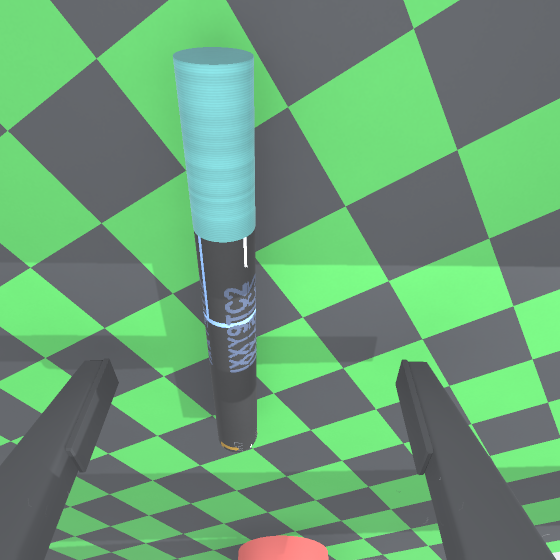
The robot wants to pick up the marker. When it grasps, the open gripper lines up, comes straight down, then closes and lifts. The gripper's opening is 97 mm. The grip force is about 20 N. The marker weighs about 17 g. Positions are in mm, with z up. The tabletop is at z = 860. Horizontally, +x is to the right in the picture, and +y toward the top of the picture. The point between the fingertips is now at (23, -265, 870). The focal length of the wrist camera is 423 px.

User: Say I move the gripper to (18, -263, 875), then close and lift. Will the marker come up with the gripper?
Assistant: No.

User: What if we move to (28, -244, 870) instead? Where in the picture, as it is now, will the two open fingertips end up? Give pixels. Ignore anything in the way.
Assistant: (112, 326) and (424, 327)

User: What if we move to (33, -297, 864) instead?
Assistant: (163, 409) and (404, 410)

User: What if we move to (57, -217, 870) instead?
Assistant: (195, 259) and (554, 259)

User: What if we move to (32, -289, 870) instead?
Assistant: (154, 411) and (411, 412)
